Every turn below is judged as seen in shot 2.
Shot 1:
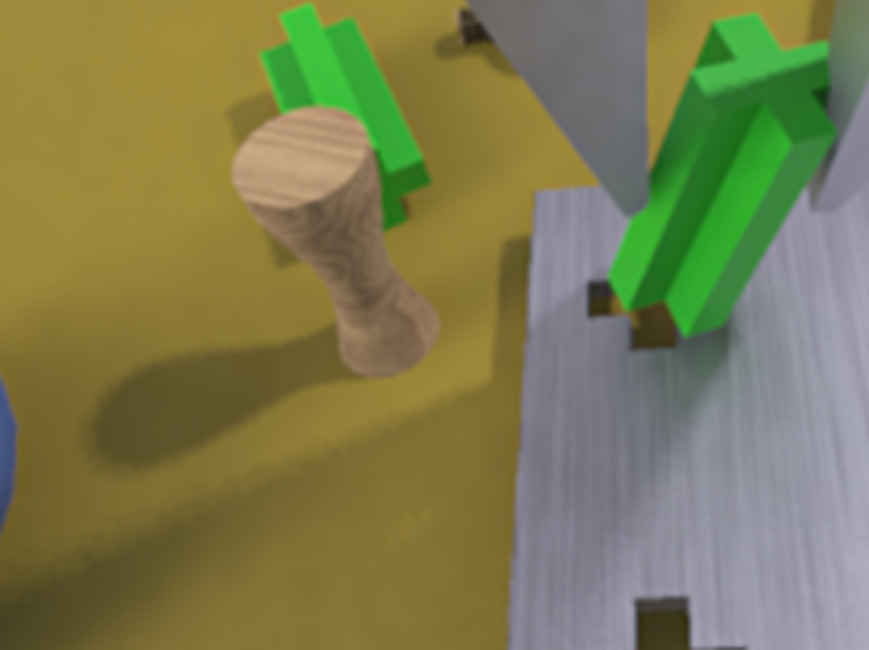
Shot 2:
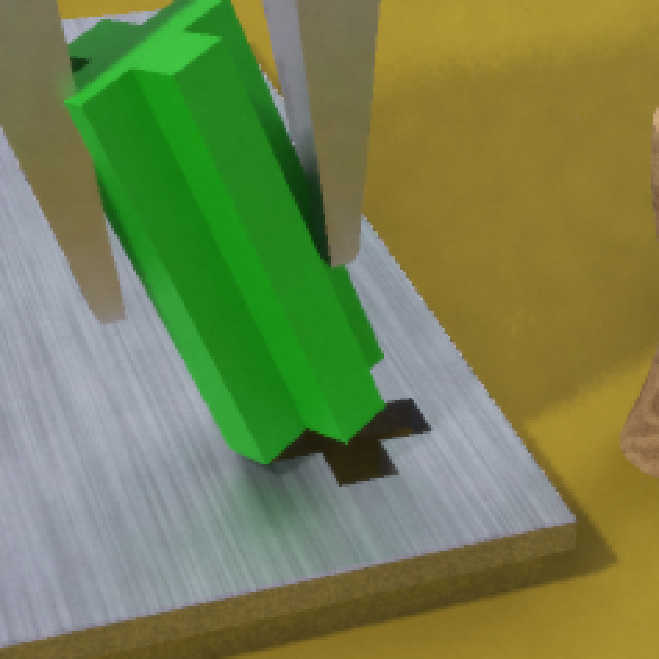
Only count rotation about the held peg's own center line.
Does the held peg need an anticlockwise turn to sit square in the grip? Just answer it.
No
